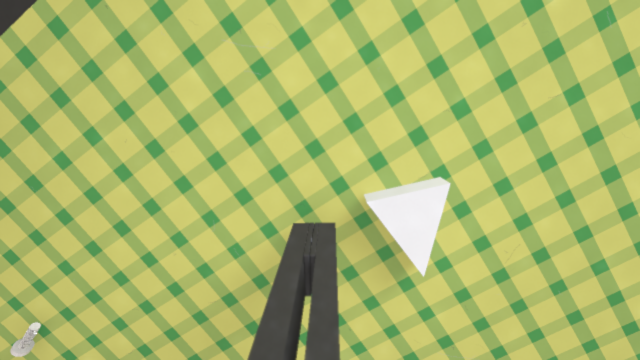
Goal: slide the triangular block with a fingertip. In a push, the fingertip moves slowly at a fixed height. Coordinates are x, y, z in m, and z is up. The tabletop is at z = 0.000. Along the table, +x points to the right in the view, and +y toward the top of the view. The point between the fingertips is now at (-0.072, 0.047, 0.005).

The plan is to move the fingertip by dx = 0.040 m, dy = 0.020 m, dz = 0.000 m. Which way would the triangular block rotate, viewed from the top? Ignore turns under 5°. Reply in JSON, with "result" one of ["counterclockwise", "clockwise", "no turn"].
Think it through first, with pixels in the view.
The push goes from (315, 239) to (395, 203).
In the view, it goes mostly right.
The center of mass is at (410, 217).
The push's line passes above the center of mass.
Pushing right, above the center of mass, turns it clockwise.
Answer: {"result": "clockwise"}
